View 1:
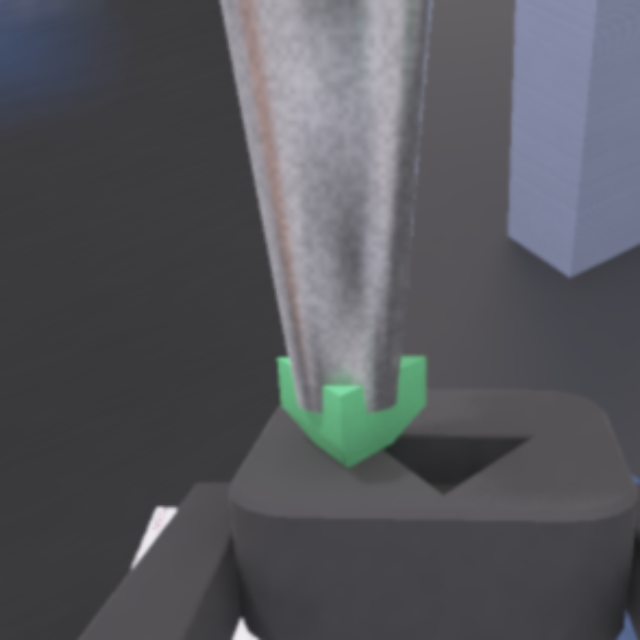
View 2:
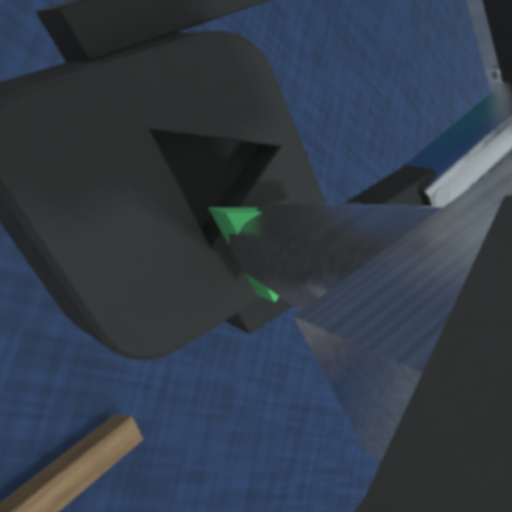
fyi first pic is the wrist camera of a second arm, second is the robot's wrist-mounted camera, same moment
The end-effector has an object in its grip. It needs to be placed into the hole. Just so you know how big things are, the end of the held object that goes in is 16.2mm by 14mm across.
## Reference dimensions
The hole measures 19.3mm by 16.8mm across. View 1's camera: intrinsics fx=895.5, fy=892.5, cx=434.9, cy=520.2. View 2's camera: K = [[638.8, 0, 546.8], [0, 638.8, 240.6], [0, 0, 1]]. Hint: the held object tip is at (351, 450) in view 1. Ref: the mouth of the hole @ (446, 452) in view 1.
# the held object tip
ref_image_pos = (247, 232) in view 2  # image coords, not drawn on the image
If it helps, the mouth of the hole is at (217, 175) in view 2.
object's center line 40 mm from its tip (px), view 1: (332, 38)
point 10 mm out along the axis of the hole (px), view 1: (447, 363)
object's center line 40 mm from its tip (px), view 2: (411, 285)
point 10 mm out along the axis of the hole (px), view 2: (250, 182)
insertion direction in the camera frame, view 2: [-0.79, -0.17, 0.59]
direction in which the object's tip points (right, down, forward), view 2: [-0.79, -0.17, 0.59]
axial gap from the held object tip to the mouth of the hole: 0.2 mm
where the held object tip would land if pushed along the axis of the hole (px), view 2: (247, 232)
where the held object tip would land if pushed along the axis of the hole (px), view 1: (352, 452)
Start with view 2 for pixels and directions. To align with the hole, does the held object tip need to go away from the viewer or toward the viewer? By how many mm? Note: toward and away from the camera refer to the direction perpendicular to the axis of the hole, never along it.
toward, 7.2 mm
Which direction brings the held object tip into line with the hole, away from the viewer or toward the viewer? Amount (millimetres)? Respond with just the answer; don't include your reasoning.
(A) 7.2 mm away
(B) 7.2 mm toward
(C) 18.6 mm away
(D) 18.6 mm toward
B
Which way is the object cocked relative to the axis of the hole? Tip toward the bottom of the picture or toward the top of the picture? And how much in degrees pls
up, 0.2°
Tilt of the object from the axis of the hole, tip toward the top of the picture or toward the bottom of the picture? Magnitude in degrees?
up, 0.2°
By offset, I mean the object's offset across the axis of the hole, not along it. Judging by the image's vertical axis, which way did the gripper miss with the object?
Down
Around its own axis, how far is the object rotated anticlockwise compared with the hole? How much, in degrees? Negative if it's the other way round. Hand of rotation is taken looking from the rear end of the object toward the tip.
+2.4
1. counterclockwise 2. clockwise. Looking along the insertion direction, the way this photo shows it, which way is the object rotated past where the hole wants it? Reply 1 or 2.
1
